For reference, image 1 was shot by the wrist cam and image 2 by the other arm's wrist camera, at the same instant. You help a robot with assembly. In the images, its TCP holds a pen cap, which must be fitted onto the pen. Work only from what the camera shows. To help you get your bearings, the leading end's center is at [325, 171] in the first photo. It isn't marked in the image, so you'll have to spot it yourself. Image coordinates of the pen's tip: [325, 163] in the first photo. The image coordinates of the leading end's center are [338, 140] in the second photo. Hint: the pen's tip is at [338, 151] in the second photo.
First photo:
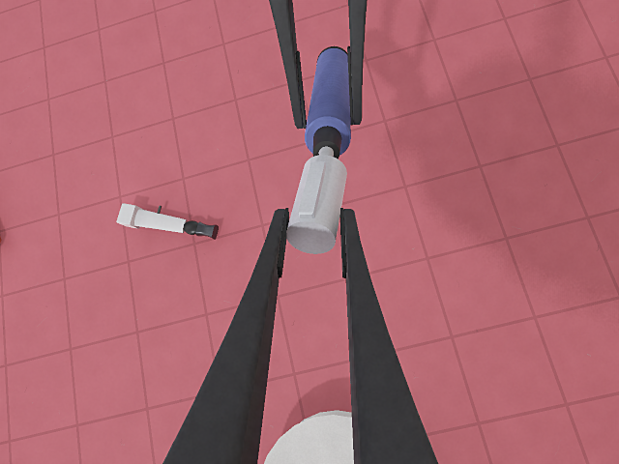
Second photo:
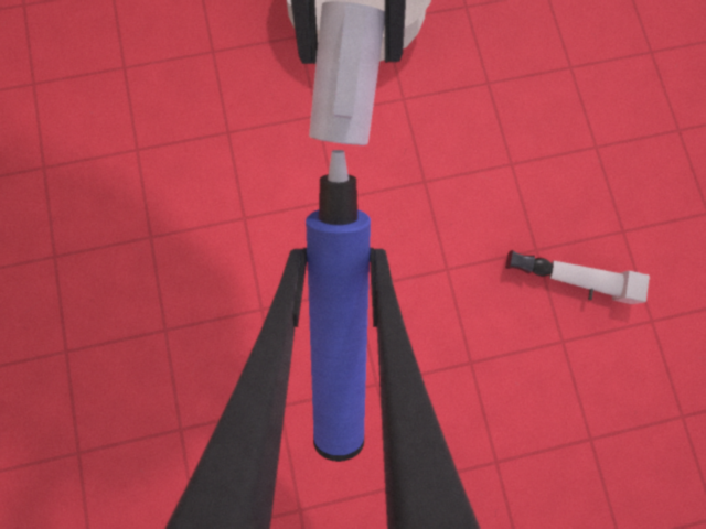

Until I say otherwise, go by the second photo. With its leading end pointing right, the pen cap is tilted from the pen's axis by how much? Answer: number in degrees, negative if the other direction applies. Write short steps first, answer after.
Leading end at [338, 140]
20 mm back along its center line: [348, 54]
If it were straight, that would be at [338, 53]
The difference has a component of 10.5 px right
At about 4.27 px/mm, that's 10.5 / 4.27 = 2.5 mm
Its tail end leans asin(2.5 / 20) = 7° that way, so its leading end points left
Final answer: -7
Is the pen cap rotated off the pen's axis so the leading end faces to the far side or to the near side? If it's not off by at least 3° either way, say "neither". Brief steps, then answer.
If it were straight, the pen cap would be seen about 77° from end-on
It's seen about 86° from end-on
Its tail end leans 86 - 77 = 9° to the far side, so its leading end points to the near side
Final answer: Near side
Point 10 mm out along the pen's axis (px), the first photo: [324, 179]
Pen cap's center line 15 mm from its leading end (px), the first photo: [318, 202]
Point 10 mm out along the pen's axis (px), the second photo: [337, 109]
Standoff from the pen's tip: 2.2 mm
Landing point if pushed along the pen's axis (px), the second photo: [338, 149]
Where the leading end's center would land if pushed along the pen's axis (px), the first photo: [325, 168]
